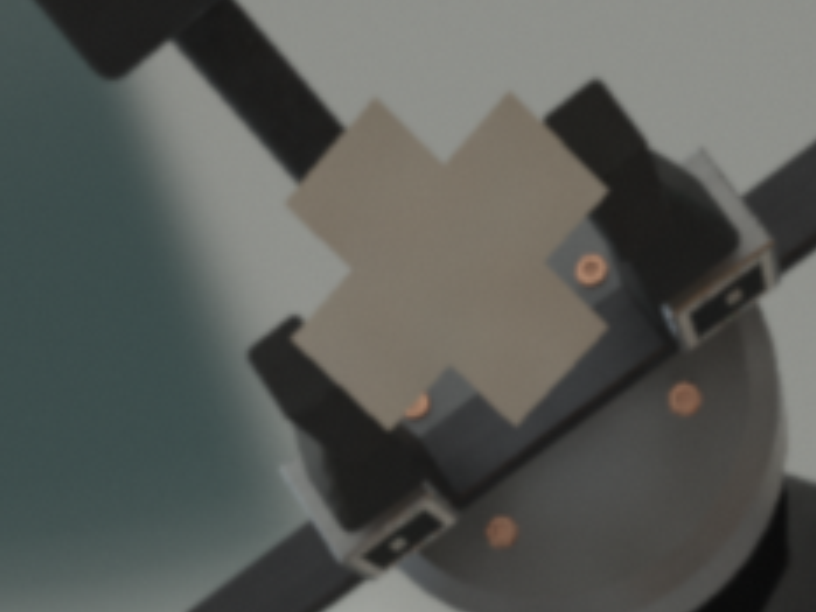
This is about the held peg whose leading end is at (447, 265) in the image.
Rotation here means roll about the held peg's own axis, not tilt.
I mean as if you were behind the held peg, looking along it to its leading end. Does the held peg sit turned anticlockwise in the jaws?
No
